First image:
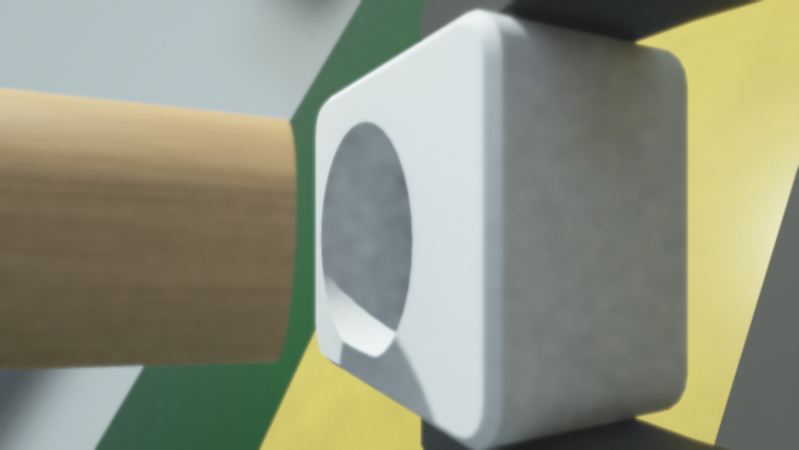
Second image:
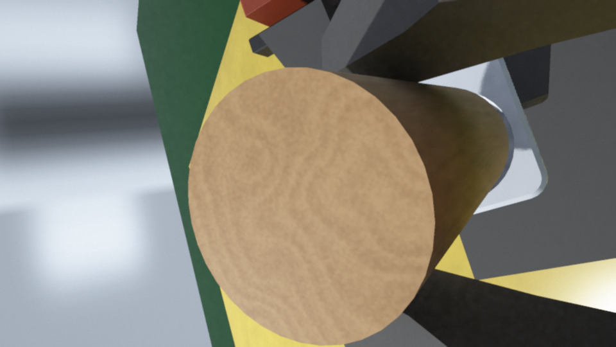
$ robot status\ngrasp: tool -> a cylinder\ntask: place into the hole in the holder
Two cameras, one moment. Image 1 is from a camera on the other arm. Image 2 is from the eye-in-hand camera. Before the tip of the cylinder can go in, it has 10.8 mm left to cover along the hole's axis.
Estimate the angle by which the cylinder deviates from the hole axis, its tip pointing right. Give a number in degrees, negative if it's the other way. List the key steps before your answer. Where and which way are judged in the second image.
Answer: Tip at [444, 147]
50 mm back along its center line: [376, 175]
If it were straight, that would be at [375, 131]
The difference has a component of 0.1 px left
At about 6.06 px/mm, that's 0.1 / 6.06 = 0.0 mm
Its back end leans asin(0.0 / 50) = 0° that way
=> 0

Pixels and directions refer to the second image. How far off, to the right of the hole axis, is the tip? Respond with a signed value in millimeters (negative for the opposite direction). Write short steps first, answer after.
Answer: Tip at [444, 147], hole at [452, 147]
Gap along the axis ≈ 10.8 mm
Pushed straight in, it lands at [453, 148]
Its miss has a component of 0.4 px right
Scale that way ≈ 3.73 px/mm
Offset = 0.4 / 3.73 = 0.1 mm
=> 0.1

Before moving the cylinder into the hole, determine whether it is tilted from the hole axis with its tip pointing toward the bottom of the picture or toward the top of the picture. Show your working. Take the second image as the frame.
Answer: Tip at [444, 147]
50 mm back along its center line: [376, 175]
If it were straight, that would be at [375, 131]
The difference has a component of 44.6 px toward the bottom of the picture
At about 6.4 px/mm, that's 44.6 / 6.4 = 7.0 mm
Its back end leans asin(7.0 / 50) = 8° that way, so its tip points toward the top of the picture
=> Up
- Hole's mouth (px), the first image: [358, 239]
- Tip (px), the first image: [277, 239]
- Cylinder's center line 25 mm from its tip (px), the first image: [49, 230]
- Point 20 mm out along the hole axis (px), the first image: [200, 240]
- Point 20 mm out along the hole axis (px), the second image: [435, 143]
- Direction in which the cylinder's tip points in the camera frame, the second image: [0.48, -0.15, 0.86]
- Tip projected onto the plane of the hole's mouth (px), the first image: [357, 239]
